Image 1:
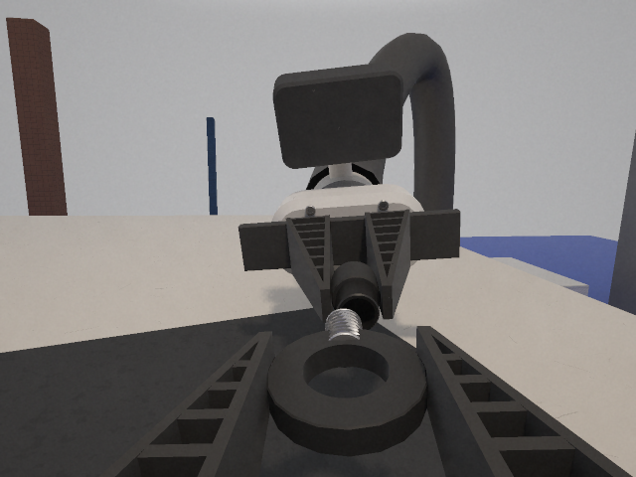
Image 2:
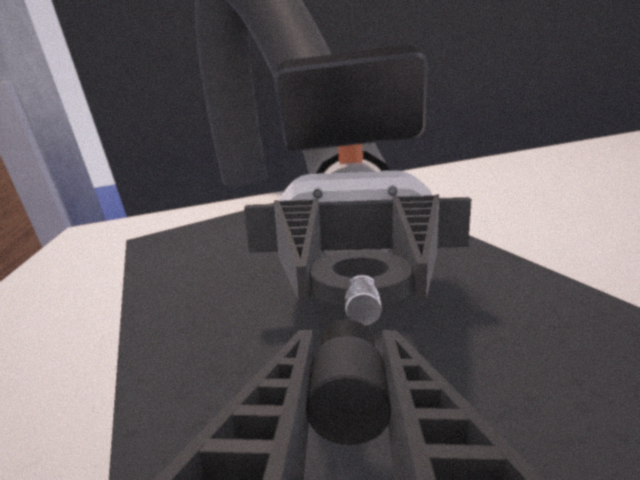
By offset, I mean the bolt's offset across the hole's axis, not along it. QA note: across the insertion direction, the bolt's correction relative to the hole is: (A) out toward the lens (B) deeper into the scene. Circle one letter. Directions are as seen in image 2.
B

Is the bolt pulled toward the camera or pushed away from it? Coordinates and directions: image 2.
pulled

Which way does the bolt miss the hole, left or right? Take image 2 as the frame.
right
